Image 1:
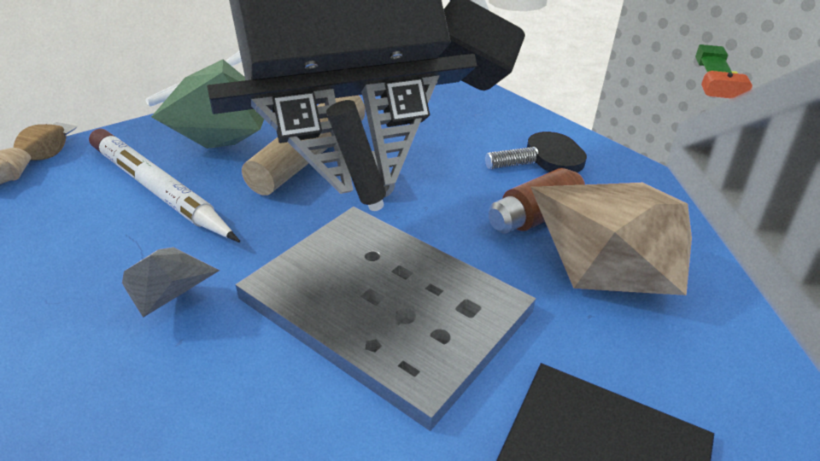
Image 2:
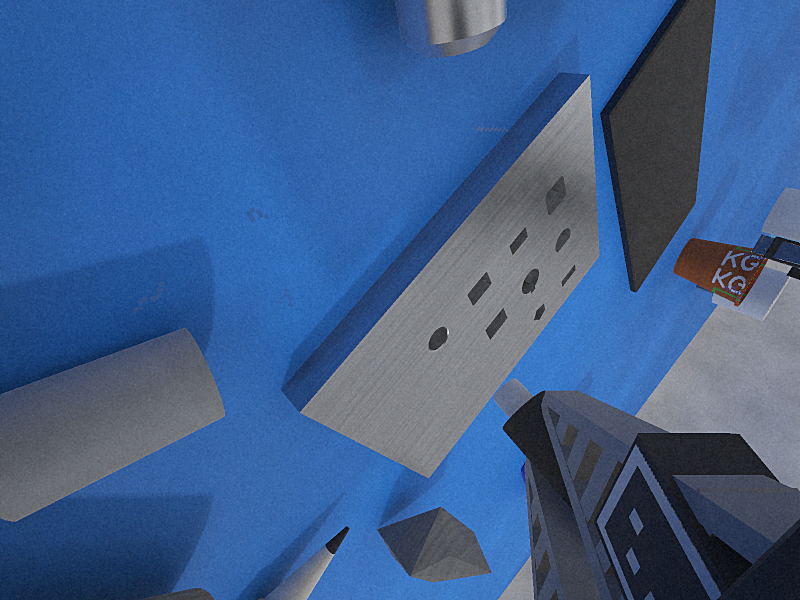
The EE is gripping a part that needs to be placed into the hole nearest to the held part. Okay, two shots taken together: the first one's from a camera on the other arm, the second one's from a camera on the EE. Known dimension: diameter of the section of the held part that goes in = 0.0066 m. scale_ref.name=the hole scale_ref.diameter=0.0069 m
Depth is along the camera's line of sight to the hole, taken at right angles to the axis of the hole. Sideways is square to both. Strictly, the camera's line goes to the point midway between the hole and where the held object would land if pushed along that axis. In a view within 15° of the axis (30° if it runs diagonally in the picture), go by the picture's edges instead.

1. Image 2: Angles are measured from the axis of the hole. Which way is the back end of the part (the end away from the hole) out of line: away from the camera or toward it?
Away from the camera
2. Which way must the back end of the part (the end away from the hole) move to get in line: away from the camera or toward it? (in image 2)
Toward it
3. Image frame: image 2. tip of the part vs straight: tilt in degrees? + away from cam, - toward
-9°
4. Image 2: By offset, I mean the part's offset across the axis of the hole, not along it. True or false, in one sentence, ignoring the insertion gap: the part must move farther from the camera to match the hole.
True, it must move farther from the camera.
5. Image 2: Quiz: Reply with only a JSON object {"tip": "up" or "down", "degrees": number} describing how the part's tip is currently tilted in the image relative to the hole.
{"tip": "up", "degrees": 13}
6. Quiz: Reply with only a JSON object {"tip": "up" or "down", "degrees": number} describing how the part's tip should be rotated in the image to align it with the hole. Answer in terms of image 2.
{"tip": "down", "degrees": 13}
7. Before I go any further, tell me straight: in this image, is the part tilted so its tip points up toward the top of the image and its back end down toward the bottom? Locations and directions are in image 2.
Yes
